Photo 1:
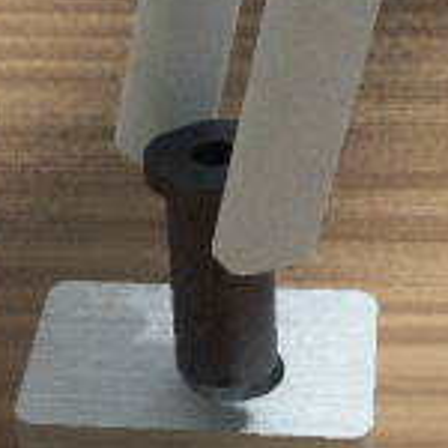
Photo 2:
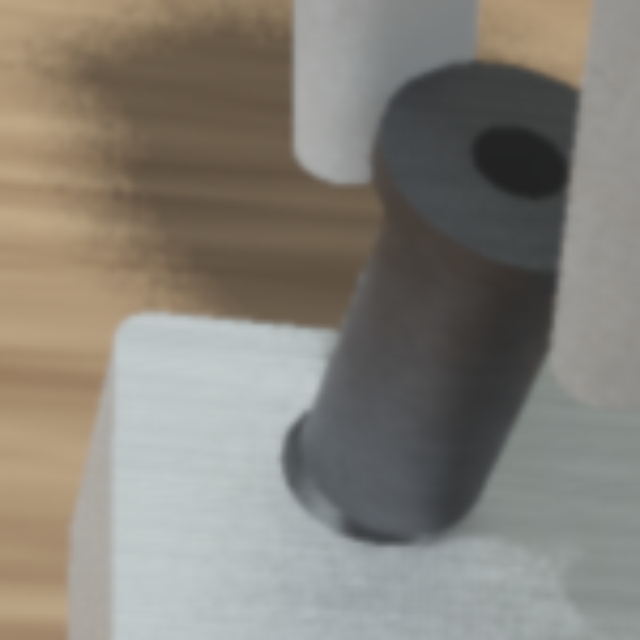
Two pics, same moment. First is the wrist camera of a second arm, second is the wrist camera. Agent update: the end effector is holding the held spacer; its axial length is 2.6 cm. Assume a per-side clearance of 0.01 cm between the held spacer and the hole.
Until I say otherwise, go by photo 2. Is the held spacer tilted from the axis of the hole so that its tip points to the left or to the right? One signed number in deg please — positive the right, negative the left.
-2
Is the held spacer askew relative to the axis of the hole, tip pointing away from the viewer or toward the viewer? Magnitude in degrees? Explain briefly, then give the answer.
If it were straight, the held spacer would be seen about 43° from end-on
It's seen about 41° from end-on
Its tail end leans 43 - 41 = 2° toward the viewer, so its tip points away from the viewer
Answer: 2° away
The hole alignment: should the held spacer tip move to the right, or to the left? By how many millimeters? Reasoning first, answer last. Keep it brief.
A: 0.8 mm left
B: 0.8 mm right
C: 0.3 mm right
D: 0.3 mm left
Tip at (393, 457), hole at (375, 469)
Gap along the axis ≈ 1.4 mm
Pushed straight in, it lands at (388, 472)
Its miss has a component of 13.0 px to the right
Scale that way ≈ 16.41 px/mm
Offset = 13.0 / 16.41 = 0.8 mm
Answer: A
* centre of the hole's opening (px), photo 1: (233, 369)
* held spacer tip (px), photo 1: (226, 358)
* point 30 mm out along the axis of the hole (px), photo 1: (230, 136)
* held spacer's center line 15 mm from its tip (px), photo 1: (221, 243)
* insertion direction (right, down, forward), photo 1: [0.03, 0.76, 0.65]
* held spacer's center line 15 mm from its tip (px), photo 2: (463, 294)
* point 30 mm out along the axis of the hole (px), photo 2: (503, 104)
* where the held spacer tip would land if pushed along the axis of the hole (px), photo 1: (226, 368)
